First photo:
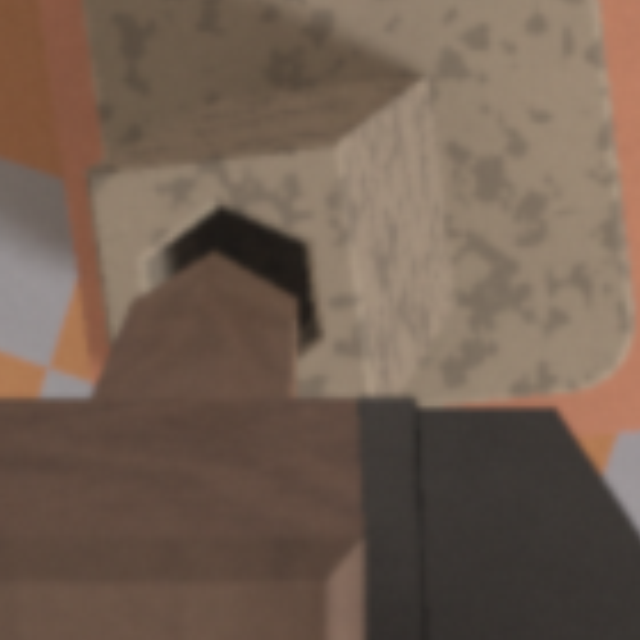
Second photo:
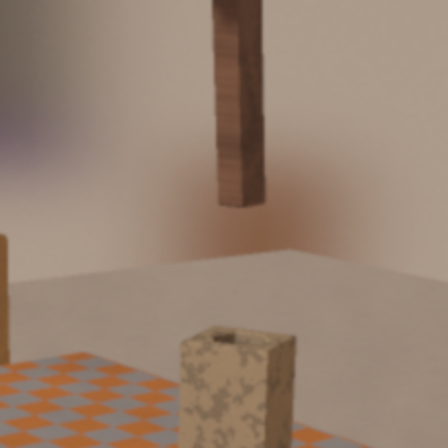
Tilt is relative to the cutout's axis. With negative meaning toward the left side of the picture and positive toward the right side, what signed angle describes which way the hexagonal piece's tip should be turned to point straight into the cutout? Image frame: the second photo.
-3°
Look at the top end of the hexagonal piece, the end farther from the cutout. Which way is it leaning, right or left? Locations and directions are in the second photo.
Left
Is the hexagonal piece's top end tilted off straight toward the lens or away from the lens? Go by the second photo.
Toward the lens, 7 degrees.
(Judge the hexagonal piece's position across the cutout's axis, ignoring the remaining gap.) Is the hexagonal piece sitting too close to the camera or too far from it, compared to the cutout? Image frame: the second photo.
Too close
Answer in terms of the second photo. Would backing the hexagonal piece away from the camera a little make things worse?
No
